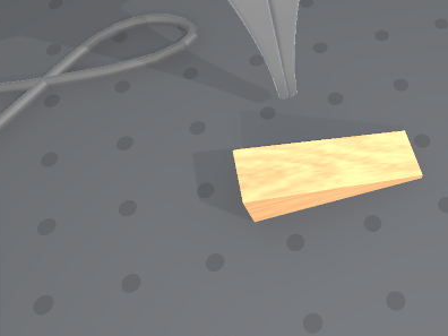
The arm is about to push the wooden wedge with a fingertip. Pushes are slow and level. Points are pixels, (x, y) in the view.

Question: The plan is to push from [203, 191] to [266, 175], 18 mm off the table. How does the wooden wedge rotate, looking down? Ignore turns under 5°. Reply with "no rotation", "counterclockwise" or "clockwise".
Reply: no rotation
